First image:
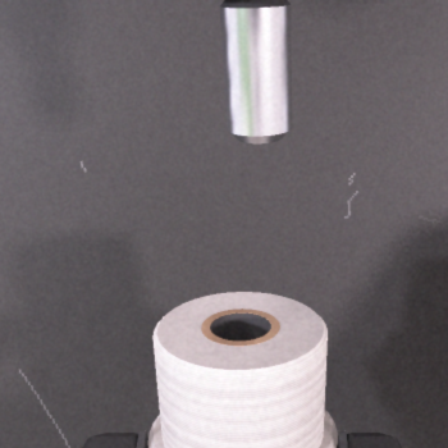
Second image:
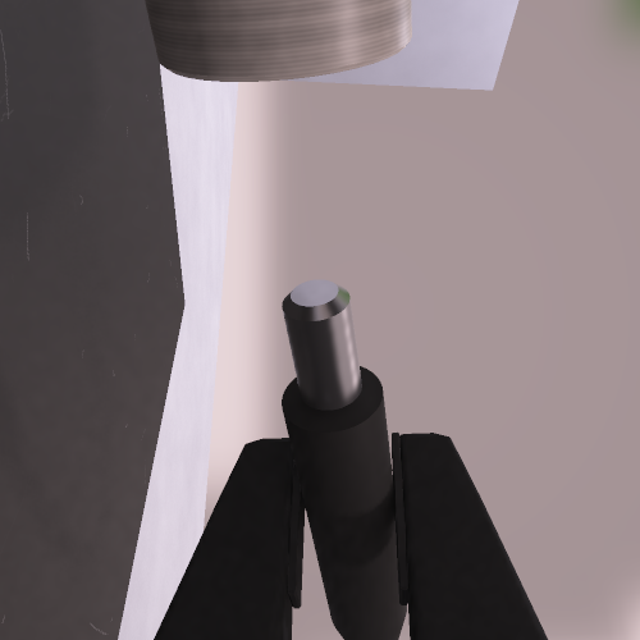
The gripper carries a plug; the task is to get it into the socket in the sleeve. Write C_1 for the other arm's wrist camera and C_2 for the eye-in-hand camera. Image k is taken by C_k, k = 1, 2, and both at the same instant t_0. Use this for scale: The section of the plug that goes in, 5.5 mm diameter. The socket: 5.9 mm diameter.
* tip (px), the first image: [260, 137]
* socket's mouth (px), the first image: [240, 326]
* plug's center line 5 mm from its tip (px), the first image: [257, 75]
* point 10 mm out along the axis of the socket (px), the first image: [238, 227]
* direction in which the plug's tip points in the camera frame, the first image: [0.03, 0.87, 0.49]
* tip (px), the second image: [314, 292]
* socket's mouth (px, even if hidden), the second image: [286, 49]
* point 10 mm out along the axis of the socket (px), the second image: [304, 189]
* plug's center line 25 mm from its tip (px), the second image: [350, 498]
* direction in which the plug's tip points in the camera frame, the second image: [-0.10, -0.81, -0.57]
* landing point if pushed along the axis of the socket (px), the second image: [284, 56]
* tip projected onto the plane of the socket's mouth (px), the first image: [261, 325]
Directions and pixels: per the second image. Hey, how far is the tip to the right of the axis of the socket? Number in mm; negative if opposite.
-0.2
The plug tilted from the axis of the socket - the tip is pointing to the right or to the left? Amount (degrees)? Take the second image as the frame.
2° left
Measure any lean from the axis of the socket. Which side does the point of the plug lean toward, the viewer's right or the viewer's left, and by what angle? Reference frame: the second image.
The viewer's left, 2°
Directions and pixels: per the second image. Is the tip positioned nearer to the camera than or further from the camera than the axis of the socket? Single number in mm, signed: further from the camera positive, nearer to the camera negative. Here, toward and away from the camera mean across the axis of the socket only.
-2.0
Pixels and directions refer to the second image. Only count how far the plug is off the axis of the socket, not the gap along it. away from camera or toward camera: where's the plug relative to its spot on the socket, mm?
toward camera, 2.0 mm
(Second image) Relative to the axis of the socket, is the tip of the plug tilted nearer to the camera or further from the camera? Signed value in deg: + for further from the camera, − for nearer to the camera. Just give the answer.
-1
